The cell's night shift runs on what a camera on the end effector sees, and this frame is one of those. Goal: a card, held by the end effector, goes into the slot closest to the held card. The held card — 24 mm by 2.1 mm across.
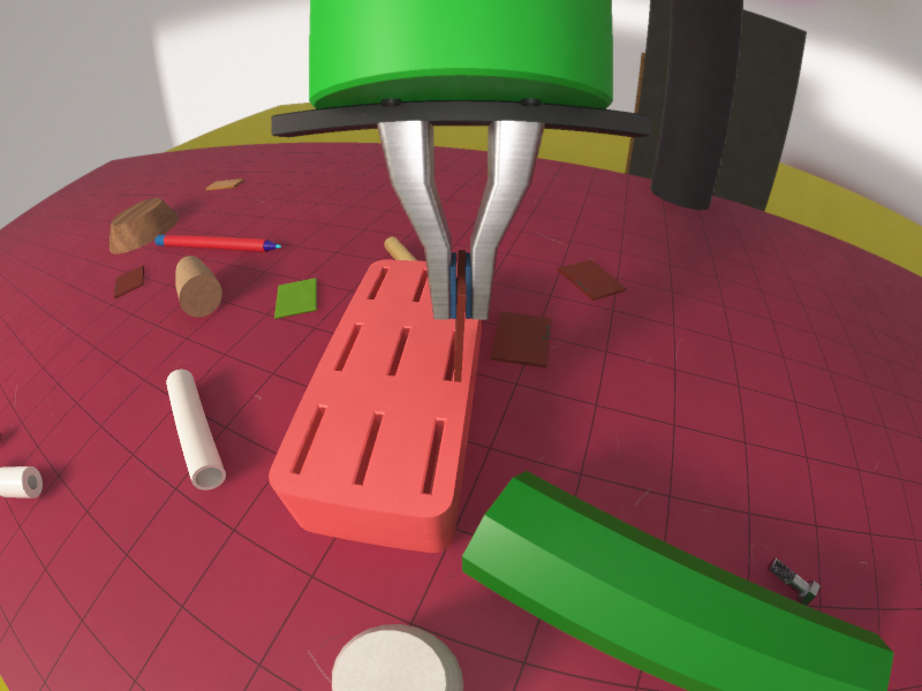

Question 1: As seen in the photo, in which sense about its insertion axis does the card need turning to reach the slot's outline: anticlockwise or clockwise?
clockwise
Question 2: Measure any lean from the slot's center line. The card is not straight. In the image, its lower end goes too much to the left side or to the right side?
left
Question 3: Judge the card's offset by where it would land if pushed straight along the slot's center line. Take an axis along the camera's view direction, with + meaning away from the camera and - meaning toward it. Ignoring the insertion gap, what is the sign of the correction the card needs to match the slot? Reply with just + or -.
+
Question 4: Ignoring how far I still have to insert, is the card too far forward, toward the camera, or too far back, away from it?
It's too far forward.
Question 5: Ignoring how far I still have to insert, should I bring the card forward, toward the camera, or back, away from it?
I should bring it back.
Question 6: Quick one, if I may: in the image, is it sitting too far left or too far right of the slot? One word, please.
right
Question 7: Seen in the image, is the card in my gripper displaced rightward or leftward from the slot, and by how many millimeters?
Rightward, 1.5 mm
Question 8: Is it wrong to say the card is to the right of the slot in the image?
No
